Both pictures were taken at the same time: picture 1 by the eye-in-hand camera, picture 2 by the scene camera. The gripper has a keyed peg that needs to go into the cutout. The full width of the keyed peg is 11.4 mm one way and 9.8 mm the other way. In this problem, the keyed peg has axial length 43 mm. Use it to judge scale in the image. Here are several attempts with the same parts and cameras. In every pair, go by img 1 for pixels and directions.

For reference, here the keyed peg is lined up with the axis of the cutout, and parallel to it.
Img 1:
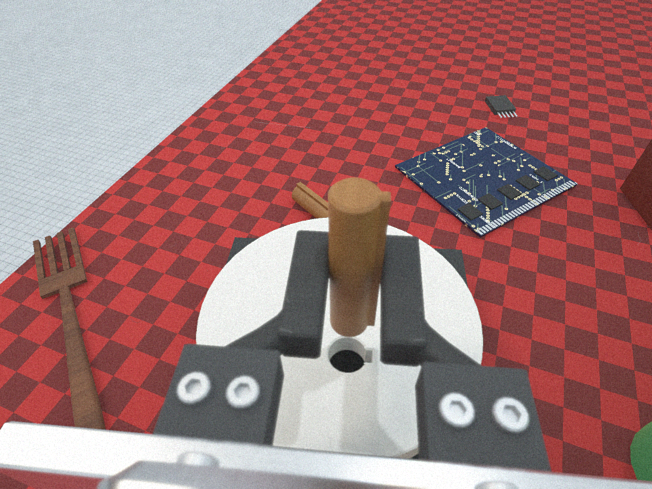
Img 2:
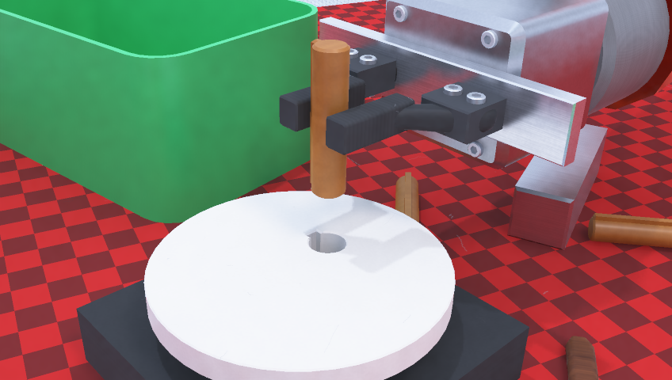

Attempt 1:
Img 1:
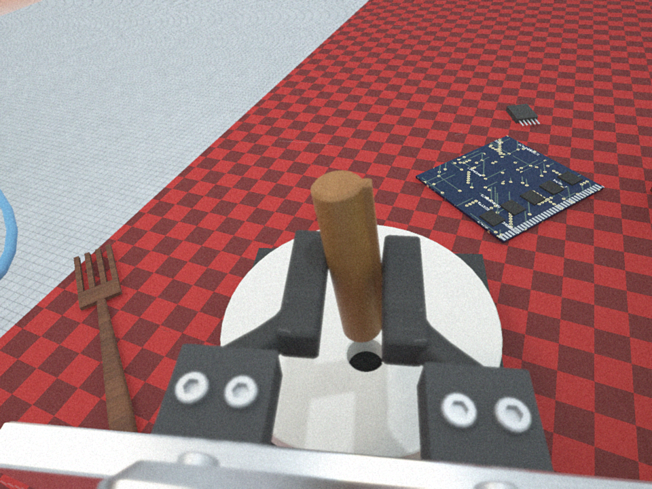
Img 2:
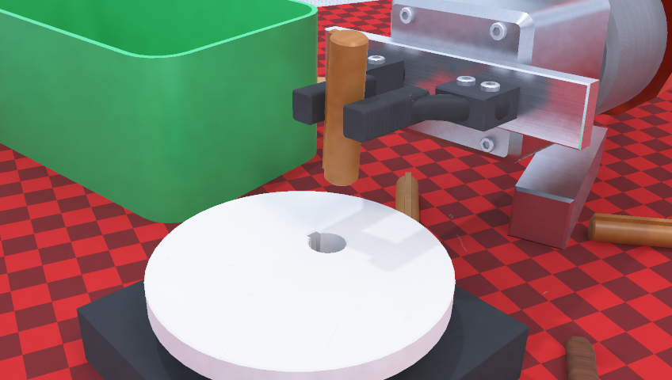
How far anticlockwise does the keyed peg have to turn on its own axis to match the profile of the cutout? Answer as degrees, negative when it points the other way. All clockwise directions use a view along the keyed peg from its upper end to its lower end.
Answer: -2
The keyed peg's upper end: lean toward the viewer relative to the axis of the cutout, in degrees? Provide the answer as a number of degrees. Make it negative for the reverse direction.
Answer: -3
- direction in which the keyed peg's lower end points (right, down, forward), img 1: [0.17, 0.74, 0.65]
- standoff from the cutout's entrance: 19.9 mm
